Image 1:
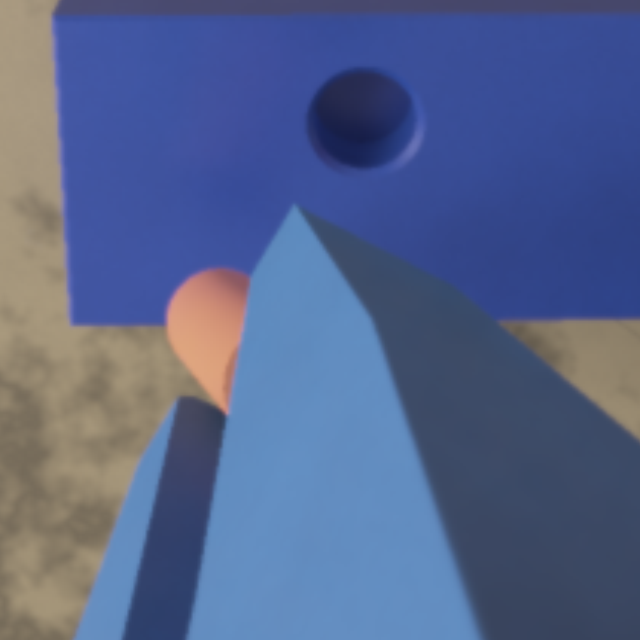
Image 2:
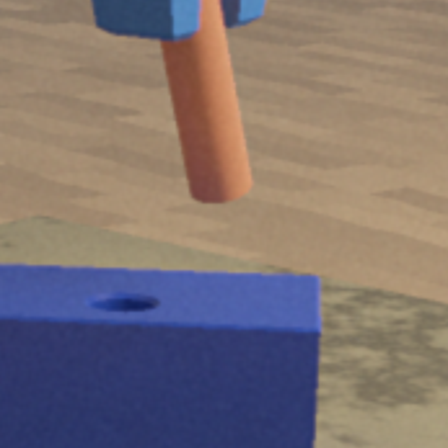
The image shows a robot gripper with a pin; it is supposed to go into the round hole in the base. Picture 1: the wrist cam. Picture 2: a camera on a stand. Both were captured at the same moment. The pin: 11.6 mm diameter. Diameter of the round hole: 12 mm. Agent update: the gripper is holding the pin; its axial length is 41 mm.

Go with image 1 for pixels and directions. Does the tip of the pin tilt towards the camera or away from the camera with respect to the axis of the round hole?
Away

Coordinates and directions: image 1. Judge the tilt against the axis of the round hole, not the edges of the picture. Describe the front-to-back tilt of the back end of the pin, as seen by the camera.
Leaning toward the camera

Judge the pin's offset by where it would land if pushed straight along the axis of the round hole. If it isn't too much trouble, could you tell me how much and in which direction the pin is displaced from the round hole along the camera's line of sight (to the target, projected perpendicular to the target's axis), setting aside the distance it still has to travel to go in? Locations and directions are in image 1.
16.3 mm away from the camera

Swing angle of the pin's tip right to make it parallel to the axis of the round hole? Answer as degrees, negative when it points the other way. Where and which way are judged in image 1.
11

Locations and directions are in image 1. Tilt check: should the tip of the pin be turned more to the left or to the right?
right

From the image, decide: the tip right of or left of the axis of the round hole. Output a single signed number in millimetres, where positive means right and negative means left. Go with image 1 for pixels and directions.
-16.5

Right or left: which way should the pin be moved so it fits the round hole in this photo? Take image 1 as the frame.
right

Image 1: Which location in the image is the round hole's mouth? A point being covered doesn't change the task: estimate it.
(365,123)

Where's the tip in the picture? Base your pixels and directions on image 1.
(220,321)

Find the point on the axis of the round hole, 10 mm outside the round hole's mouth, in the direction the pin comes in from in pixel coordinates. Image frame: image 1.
(369,153)

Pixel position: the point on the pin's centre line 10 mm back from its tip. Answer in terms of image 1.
(234,334)

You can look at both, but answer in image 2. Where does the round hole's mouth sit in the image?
(122,302)

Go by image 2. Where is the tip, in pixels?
(220,187)

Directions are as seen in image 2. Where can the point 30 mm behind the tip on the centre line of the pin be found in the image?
(193,44)

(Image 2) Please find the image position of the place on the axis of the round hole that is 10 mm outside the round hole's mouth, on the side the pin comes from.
(124,248)

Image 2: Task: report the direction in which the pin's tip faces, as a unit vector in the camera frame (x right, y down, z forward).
[0.23, 0.82, 0.53]

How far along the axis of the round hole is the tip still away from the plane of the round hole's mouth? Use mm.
18.4 mm

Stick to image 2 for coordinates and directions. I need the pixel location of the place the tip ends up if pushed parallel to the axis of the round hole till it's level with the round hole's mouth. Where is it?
(217,283)

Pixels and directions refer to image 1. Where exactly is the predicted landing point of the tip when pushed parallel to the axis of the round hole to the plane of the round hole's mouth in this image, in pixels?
(226,253)

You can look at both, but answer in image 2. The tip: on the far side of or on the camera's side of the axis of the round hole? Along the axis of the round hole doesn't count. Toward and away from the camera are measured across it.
Far side

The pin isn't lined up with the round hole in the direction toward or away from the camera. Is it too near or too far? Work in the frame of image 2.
Too far

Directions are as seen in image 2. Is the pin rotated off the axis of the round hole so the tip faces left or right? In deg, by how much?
Right, 11°

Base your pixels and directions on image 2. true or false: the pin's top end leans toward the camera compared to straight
true

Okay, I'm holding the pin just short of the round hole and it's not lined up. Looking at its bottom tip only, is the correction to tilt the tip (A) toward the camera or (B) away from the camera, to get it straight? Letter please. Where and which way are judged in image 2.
A
